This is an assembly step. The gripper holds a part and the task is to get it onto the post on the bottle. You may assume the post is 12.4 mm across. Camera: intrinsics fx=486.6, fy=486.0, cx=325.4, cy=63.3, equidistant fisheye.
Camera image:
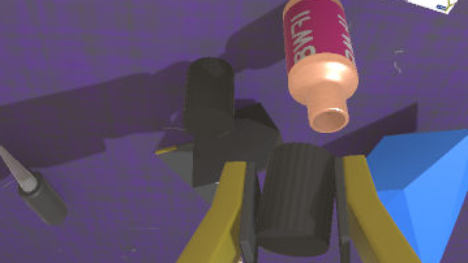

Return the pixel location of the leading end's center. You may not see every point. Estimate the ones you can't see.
[303, 161]
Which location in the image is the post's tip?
[329, 121]
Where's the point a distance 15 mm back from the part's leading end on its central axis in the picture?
[296, 206]
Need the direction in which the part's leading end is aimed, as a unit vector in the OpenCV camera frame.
[0.10, -0.74, 0.67]
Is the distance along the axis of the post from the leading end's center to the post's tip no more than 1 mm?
No
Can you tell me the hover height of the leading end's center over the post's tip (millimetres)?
13.2 mm
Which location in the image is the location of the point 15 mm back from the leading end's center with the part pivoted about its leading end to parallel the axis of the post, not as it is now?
[308, 206]
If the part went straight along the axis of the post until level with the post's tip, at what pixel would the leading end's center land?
[299, 125]
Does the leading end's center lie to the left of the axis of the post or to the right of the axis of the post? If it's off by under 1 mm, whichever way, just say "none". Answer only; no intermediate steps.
Left
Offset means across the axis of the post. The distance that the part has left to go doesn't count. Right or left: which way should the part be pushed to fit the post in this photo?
It should be pushed to the right.
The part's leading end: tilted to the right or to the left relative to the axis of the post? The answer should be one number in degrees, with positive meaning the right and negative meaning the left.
+13
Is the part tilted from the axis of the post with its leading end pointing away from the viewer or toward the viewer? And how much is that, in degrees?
Toward, 1 deg
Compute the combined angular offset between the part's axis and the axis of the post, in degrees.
13 deg
